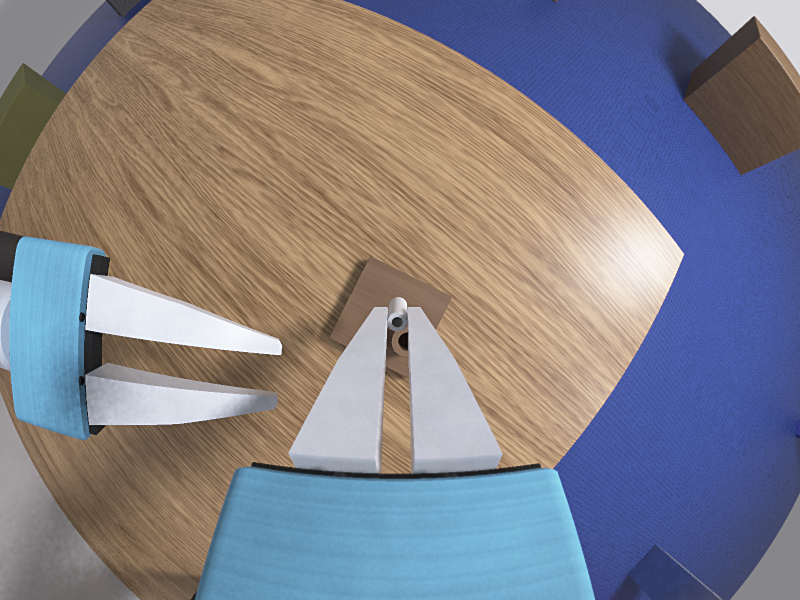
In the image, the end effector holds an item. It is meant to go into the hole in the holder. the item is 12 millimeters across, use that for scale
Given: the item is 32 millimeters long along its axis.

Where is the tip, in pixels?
[398, 305]

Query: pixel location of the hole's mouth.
[407, 341]

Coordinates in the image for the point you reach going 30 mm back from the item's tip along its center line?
[397, 321]

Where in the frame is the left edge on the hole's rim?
[397, 341]

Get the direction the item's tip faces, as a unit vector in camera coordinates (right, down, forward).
[0.01, -0.28, 0.96]

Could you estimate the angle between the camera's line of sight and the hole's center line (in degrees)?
4.5°

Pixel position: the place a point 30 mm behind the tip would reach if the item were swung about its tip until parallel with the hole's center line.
[397, 303]

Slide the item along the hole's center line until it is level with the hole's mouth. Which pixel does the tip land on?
[398, 306]

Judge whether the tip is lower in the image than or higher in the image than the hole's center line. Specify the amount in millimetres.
higher, 26.3 mm

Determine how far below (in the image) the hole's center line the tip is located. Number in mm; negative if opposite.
-26.3

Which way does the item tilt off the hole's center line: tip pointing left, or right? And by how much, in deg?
right, 0.4°

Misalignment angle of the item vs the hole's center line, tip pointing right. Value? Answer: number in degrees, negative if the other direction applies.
0.4

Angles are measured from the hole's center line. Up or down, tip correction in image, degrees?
Down 19.6°

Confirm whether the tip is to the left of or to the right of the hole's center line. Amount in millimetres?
left, 6.5 mm

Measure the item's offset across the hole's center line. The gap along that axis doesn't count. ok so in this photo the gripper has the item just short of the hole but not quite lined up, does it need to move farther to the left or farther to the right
farther to the right
